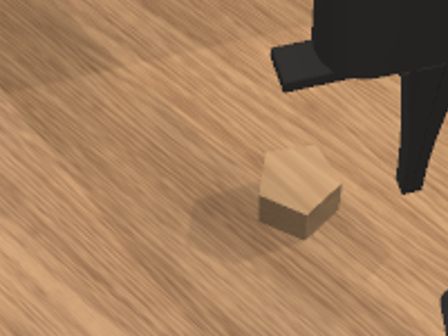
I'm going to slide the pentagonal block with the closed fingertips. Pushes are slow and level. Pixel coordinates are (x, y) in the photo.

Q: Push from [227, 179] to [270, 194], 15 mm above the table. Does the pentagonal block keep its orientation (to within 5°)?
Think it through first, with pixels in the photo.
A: In the photo, it goes mostly right.
The center of mass is at [297, 191].
The push's line passes below the center of mass.
Pushing right, below the center of mass, turns it counterclockwise.
Answer: No.
